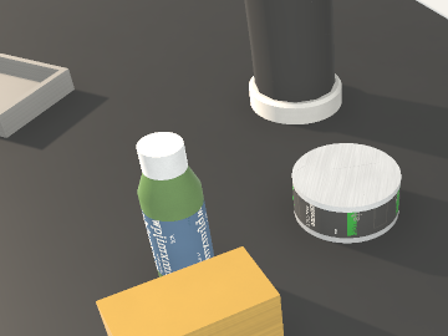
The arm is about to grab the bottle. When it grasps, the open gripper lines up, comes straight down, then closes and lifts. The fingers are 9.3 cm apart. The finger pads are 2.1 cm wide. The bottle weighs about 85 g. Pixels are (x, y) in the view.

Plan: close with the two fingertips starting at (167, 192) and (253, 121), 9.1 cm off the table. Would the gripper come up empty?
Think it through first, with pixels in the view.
Way in: clear.
The fingers overlap it by 2.0 cm from their tips.
They only catch its edge, so the first finger pushes it aside.
Answer: Yes
